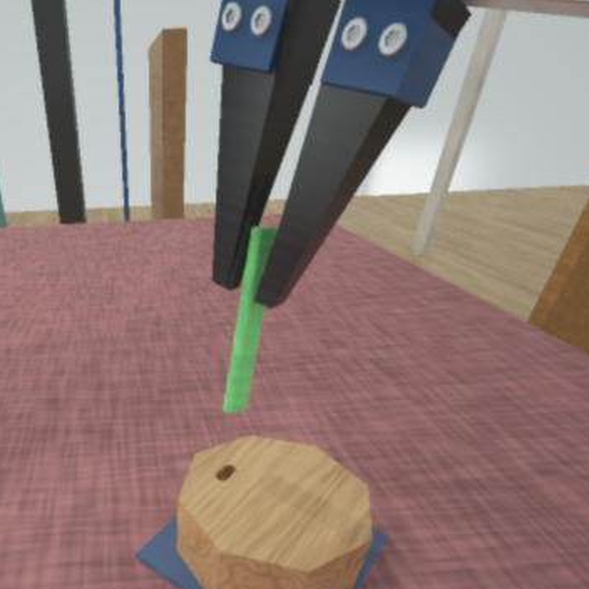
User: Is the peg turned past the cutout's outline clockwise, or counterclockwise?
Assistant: clockwise
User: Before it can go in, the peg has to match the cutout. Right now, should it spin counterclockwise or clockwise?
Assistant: counterclockwise
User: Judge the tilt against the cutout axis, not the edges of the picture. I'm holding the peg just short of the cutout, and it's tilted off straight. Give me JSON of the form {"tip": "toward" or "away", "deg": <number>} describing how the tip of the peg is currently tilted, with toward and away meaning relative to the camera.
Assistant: {"tip": "toward", "deg": 11.2}
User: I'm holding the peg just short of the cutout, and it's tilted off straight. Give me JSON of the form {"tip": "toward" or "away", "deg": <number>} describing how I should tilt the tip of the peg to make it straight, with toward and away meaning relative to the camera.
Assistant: {"tip": "away", "deg": 11.2}
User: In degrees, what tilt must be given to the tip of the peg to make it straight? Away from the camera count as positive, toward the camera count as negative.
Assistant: +11.2°
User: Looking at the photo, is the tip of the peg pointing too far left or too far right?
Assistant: It's pointing too far left.
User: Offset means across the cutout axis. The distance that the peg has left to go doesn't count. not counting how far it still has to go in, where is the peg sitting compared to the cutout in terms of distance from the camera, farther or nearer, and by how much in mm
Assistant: farther, 12.4 mm
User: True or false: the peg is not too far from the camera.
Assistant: False
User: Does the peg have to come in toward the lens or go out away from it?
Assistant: in
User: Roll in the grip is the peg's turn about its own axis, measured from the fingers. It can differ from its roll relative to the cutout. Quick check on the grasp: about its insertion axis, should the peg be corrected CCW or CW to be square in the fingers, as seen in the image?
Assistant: CCW
